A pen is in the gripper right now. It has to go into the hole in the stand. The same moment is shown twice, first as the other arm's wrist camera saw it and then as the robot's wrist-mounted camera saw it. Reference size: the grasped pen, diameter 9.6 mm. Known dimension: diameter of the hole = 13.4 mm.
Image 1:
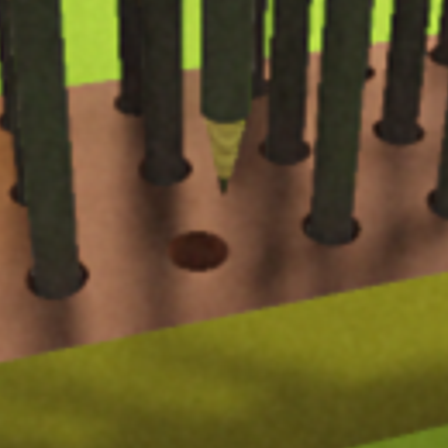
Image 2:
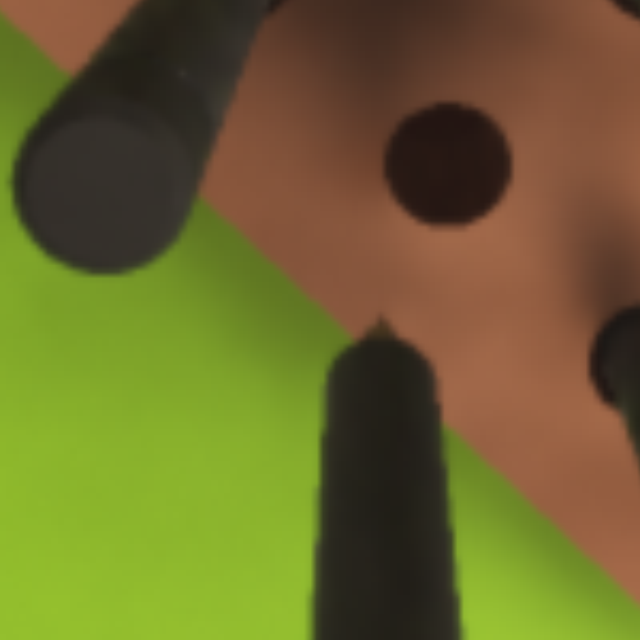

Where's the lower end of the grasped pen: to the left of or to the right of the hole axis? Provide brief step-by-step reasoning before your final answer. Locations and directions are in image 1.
Leading end at [223, 193], hole at [198, 251]
Gap along the axis ≈ 24.0 mm
Pushed straight in, it lands at [222, 287]
Its miss has a component of 23.7 px to the right
Scale that way ≈ 4.73 px/mm
Offset = 23.7 / 4.73 = 5.0 mm
Answer: right
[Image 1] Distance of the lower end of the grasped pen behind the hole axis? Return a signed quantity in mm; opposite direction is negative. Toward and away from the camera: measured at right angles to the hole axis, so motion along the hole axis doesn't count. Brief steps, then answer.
Image 1: leading end at [223, 193], hole at [198, 251]
Image 2: leading end at [380, 322], hole at [448, 165]
Let g be the gap along the axis, d the offset away from image 1's camera, and s the offset to the right in image 1
s ≈ 5.0 mm
In image 1 it looks 11.0 mm out along the axis: 0.76 g + 0.65 d - 0.01 s = 11.0
In image 2 it looks -8.8 mm across the axis (right is positive): 0.94 d + 0.34 s = -8.8
Solving: g = 24.1 mm, d = -11.2 mm
Answer: -11.2
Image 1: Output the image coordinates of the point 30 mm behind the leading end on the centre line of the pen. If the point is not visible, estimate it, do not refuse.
[226, 61]
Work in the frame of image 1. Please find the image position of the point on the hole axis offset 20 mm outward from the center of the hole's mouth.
[198, 175]
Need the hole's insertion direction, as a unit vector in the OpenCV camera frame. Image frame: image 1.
[0.00, 0.89, 0.46]
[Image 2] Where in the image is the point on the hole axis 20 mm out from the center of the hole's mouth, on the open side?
[455, 210]
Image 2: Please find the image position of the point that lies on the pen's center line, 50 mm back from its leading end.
[384, 531]
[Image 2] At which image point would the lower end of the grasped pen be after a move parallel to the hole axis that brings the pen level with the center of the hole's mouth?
[379, 257]
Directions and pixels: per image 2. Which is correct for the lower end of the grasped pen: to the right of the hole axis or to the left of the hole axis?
left
